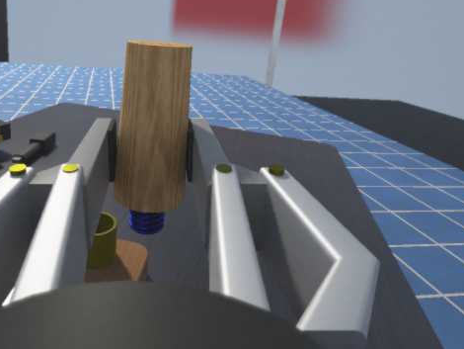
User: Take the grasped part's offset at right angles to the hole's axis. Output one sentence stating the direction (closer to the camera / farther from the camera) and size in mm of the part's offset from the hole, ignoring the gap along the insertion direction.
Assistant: The part is 2.3 mm closer to the camera.

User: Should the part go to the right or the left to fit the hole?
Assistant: It should go to the left.

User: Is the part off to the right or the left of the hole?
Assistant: It's off to the right.

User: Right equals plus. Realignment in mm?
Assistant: -22.9 mm
